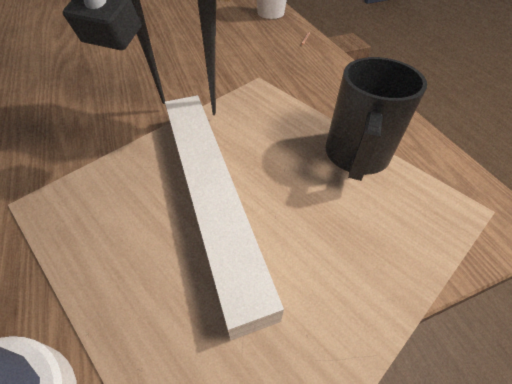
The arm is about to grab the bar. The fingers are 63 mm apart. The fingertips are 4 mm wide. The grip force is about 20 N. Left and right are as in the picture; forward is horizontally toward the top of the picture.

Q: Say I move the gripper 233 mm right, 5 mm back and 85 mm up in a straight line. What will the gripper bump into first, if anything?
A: Nothing
